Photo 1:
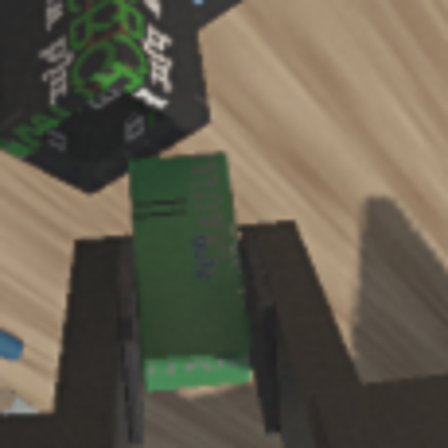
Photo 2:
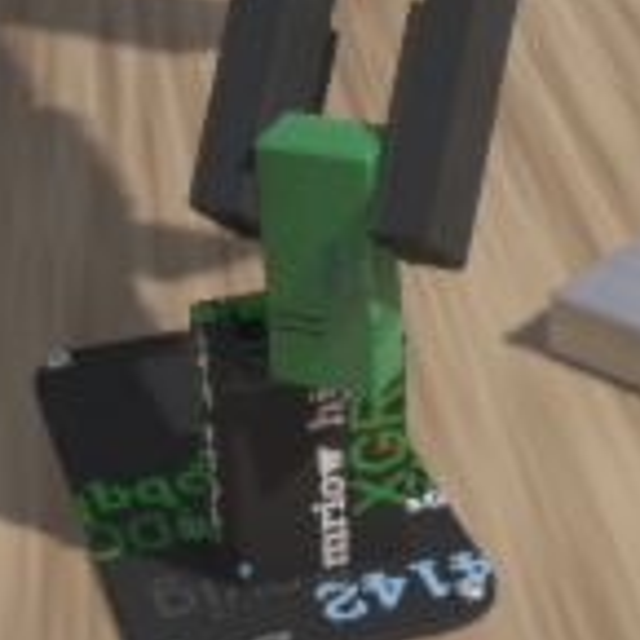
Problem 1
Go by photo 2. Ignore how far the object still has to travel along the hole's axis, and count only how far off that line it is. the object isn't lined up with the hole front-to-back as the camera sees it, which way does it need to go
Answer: back, away from the camera
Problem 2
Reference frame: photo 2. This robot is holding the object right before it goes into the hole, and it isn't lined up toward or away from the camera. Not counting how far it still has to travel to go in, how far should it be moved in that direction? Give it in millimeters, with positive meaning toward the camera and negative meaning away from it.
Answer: -14.6 mm
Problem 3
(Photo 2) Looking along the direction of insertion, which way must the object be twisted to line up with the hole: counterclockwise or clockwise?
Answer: counterclockwise
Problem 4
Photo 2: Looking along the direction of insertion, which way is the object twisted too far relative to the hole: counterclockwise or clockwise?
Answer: clockwise
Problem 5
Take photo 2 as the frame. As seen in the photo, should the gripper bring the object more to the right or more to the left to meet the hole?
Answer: It should bring it more to the left.
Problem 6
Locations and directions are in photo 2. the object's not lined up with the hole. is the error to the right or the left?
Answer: to the right
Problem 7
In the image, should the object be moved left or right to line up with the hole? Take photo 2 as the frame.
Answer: Left
